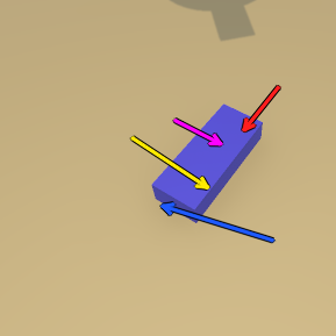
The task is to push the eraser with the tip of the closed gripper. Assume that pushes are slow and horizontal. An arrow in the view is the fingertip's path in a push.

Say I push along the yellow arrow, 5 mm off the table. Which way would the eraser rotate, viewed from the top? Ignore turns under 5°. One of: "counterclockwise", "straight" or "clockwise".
counterclockwise
